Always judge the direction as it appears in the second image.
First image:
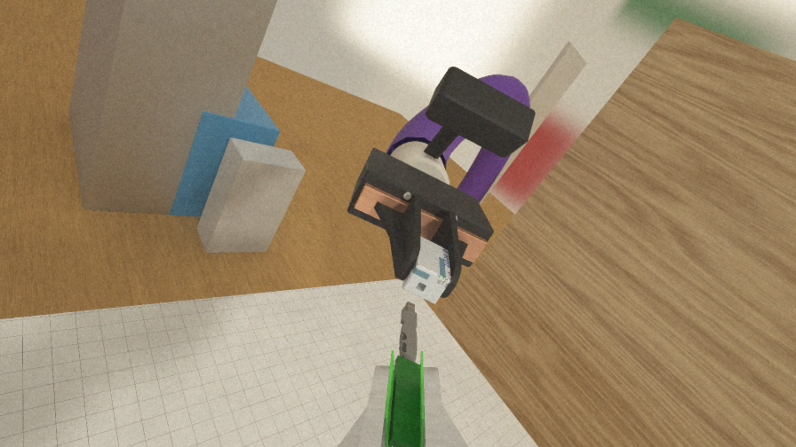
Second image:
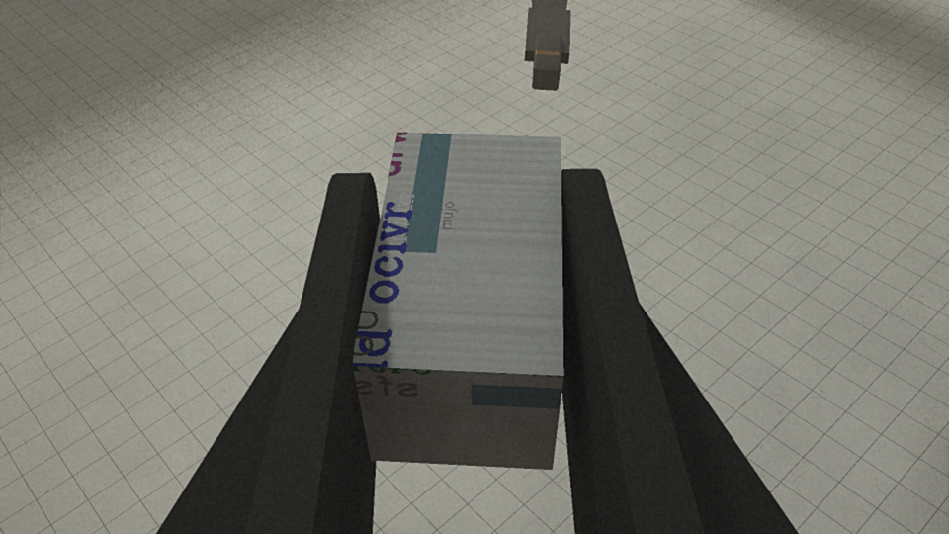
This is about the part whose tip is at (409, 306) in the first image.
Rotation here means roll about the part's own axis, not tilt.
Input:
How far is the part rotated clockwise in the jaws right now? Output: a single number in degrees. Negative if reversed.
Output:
-26
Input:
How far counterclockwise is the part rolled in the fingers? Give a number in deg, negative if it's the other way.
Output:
26
